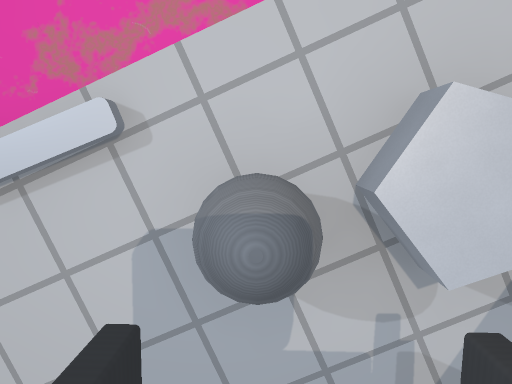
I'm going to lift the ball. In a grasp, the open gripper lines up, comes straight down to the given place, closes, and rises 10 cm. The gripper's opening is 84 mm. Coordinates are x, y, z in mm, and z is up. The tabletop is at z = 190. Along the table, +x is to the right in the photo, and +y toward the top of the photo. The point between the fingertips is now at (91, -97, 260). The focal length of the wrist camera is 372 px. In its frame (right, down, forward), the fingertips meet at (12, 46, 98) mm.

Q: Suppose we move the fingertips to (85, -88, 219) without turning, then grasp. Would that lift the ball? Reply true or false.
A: true
